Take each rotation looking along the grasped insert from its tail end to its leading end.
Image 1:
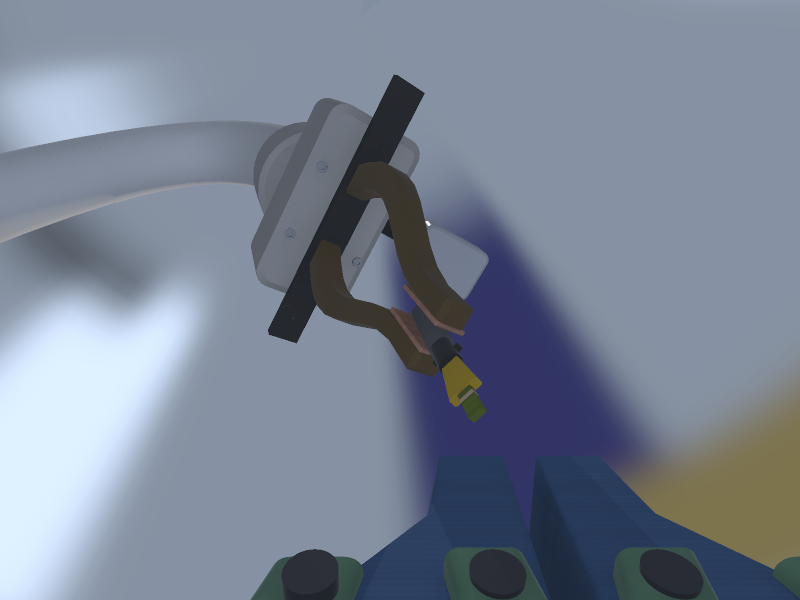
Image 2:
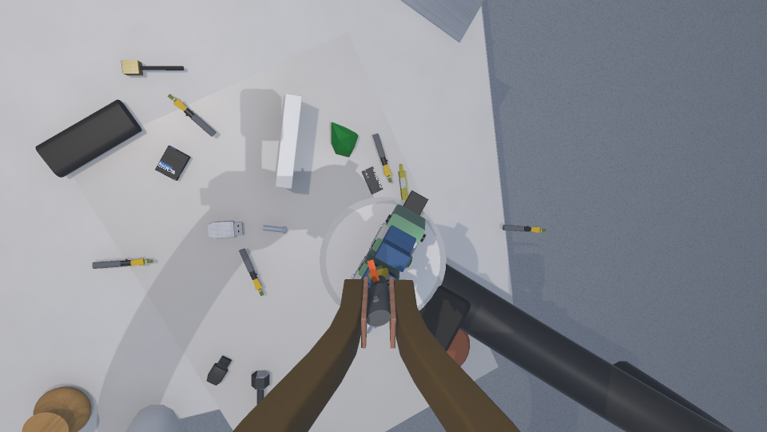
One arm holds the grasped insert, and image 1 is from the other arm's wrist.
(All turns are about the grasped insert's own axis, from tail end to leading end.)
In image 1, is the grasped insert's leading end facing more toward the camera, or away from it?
Toward

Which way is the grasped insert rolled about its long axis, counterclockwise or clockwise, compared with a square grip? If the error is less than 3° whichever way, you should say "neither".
Counterclockwise

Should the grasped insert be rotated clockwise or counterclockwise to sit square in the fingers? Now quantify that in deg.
18° clockwise
